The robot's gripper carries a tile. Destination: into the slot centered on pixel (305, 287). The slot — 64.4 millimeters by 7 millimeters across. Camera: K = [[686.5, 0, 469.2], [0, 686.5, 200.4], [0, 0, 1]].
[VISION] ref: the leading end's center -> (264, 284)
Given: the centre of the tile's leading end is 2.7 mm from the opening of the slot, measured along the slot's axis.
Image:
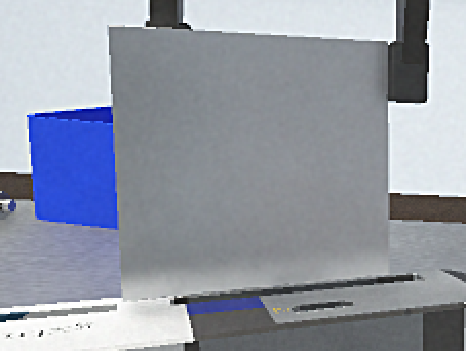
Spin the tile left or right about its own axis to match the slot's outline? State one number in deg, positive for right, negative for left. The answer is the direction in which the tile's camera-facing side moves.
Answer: -1
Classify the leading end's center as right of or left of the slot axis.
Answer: Left
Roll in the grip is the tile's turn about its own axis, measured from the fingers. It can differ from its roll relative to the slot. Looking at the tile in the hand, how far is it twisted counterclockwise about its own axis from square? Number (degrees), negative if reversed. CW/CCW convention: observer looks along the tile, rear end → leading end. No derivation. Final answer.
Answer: 11
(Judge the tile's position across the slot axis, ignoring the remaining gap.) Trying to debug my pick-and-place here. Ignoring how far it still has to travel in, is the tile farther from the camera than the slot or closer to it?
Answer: Closer
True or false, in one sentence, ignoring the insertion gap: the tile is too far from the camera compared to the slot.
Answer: False, it is not too far from the camera.
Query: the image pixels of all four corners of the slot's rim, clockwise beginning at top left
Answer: (169, 297), (416, 273), (425, 279), (171, 304)
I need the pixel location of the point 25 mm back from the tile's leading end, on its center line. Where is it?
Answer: (262, 184)
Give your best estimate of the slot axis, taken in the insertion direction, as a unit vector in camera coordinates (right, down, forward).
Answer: [-0.01, 0.99, 0.12]
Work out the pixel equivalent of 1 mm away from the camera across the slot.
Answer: 1.0
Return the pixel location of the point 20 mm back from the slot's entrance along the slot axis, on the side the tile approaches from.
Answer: (304, 211)
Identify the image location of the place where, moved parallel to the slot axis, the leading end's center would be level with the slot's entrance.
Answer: (265, 295)
